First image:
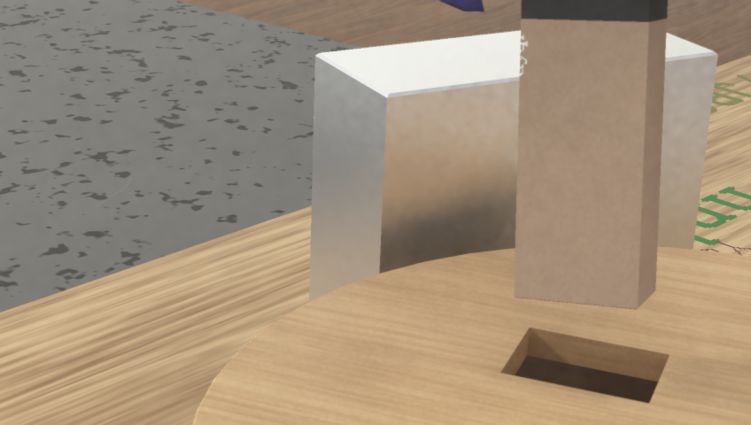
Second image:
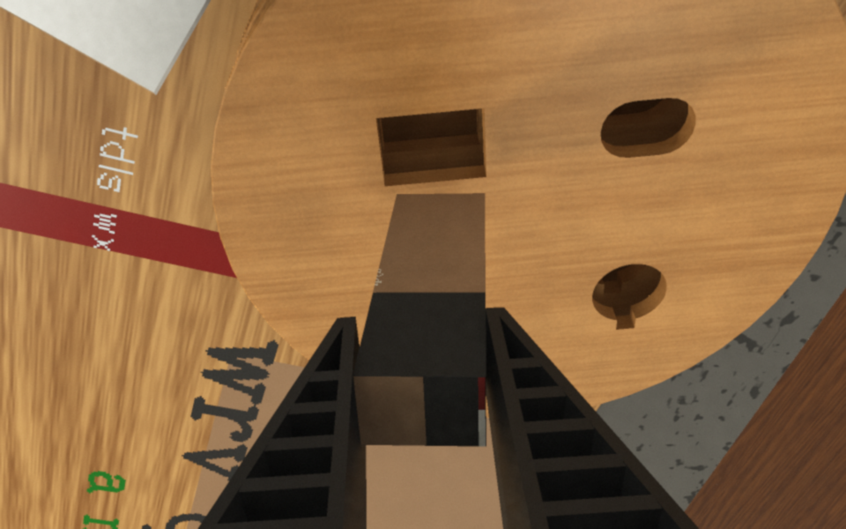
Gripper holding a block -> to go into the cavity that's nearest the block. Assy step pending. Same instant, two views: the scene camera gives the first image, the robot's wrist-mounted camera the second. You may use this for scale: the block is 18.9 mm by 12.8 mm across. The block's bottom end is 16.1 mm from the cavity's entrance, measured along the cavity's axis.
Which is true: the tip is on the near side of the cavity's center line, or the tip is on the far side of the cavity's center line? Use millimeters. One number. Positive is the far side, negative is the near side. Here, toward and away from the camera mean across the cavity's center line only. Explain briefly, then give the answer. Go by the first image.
The first image: tip at (585, 294), cavity at (586, 363)
The second image: tip at (441, 220), cavity at (432, 148)
Let g be the gap along the axis, d the offset away from the first image's camera, and s the offset to the right in the first image
s ≈ -1.2 mm
In the first image it looks 10.4 mm out along the axis: 0.89 g + 0.46 d = 10.4
In the second image it looks 15.6 mm out along the axis: 0.5 g - 0.85 d - 0.13 s = 15.6
Solving: g = 16.2 mm, d = -8.7 mm
Final answer: -8.7
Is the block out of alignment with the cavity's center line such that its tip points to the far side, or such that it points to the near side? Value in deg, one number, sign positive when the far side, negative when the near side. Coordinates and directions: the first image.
-12
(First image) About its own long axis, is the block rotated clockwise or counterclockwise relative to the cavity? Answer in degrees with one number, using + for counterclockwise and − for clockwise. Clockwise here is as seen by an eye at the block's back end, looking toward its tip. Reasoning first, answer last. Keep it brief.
Across its tip, its midline runs from (526, 288) to (646, 300)
Matched to the cavity, that would run from (525, 289) to (647, 300)
So it's rolled about 2° clockwise
Final answer: -2
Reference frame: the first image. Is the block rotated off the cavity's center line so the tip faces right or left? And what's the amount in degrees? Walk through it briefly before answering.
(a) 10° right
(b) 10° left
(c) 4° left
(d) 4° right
Tip at (585, 294)
30 mm back along its center line: (592, 98)
If it were straight, that would be at (604, 107)
The difference has a component of 13.5 px left
At about 6.85 px/mm, that's 13.5 / 6.85 = 2.0 mm
Its back end leans asin(2.0 / 30) = 4° that way, so its tip points right
Final answer: d
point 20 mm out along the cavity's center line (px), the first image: (598, 250)
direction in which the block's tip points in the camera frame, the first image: [-0.01, 0.98, 0.17]
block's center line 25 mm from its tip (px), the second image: (435, 276)
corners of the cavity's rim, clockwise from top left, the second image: (375, 118), (484, 108), (486, 177), (384, 186)
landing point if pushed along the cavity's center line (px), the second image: (436, 180)
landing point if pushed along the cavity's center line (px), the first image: (576, 387)
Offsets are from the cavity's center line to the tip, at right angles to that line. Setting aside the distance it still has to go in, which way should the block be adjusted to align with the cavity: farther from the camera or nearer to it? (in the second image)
Nearer
